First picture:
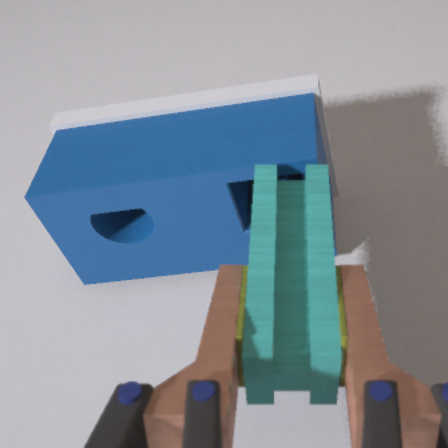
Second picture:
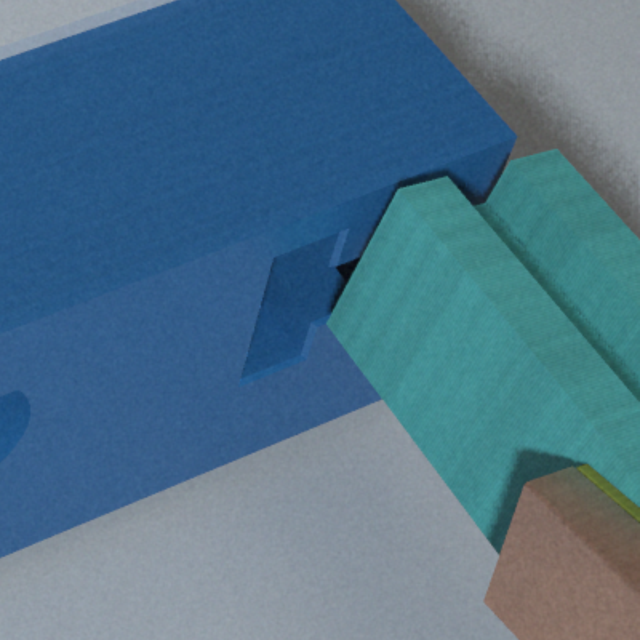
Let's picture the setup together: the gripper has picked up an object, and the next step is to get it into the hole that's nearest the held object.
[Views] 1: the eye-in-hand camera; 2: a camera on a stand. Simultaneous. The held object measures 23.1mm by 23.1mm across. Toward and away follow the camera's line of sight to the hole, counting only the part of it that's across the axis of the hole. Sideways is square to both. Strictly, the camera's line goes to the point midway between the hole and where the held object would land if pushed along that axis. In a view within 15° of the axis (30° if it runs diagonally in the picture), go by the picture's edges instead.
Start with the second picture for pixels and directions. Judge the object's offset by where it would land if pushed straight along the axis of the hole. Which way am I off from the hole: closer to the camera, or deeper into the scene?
Closer to the camera.

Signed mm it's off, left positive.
-11.9 mm

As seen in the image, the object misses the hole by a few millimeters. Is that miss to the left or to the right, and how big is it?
To the right, 11.9 mm

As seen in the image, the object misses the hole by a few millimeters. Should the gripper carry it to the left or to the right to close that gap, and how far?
To the left, 11.9 mm

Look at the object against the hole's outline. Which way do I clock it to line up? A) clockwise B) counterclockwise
B

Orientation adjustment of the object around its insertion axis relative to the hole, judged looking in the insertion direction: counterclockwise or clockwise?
counterclockwise

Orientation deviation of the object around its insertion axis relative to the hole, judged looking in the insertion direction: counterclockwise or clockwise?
clockwise
